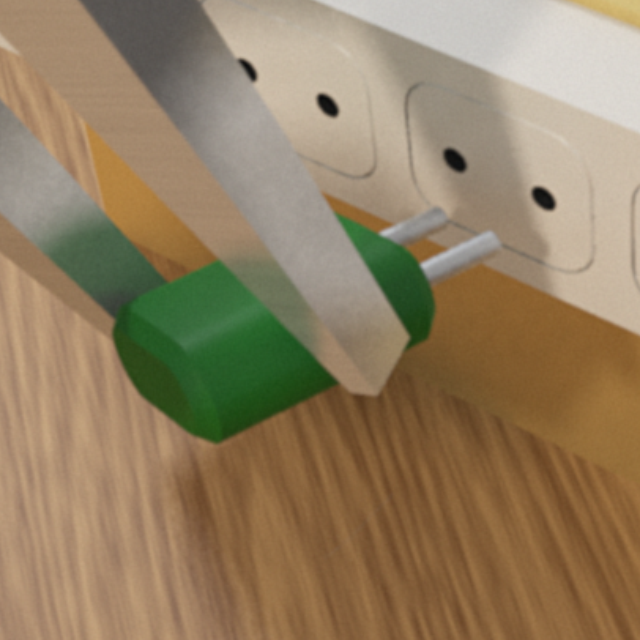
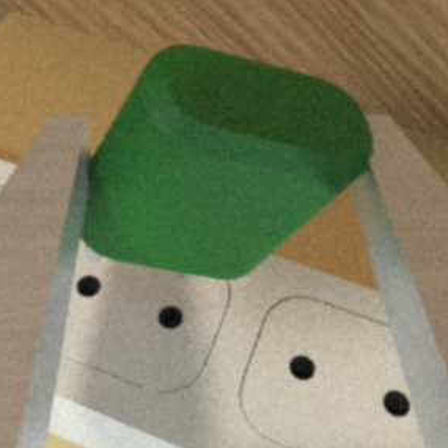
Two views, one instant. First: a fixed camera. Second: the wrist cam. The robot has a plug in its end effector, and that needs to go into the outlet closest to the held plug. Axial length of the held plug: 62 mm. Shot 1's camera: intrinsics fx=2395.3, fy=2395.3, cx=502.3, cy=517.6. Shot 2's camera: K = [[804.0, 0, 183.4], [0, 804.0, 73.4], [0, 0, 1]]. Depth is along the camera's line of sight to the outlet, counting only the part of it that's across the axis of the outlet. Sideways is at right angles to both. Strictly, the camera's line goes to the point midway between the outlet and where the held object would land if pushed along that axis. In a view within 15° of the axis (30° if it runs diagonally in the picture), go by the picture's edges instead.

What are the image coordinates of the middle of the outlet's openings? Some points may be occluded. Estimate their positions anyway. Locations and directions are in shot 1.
(498, 179)
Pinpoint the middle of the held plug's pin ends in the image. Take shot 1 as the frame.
(469, 228)
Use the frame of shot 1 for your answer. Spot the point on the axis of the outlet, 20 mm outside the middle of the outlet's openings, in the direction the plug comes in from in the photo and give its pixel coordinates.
(431, 245)
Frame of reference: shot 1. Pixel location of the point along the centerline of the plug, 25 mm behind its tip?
(346, 287)
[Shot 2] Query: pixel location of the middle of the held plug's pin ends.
(137, 261)
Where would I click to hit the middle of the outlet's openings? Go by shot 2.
(129, 301)
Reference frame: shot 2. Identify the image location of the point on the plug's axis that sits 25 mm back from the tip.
(180, 209)
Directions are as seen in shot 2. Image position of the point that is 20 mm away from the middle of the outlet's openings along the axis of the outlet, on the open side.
(126, 249)
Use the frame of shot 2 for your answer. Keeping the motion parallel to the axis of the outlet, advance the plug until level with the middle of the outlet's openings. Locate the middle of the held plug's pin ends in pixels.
(137, 284)
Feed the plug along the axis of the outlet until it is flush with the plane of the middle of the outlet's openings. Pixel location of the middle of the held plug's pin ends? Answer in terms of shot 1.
(499, 198)
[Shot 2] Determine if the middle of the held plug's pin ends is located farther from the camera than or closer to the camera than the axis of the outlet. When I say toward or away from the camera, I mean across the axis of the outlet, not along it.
Farther
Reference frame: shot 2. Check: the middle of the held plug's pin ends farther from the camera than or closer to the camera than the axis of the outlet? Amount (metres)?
0.0039 m farther
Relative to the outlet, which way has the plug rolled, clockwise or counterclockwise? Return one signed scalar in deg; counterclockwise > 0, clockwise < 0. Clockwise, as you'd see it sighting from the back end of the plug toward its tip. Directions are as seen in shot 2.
22
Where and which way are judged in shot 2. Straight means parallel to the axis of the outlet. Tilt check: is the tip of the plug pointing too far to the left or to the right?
left
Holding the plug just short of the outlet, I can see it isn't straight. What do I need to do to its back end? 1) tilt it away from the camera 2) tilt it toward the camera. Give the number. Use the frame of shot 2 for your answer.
1
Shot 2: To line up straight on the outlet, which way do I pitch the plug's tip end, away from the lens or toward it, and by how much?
Toward the lens, 10°
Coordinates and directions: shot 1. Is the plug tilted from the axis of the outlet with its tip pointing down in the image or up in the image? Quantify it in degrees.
17° down
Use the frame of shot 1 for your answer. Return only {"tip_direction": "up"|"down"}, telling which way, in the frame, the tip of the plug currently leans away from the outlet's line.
{"tip_direction": "down"}
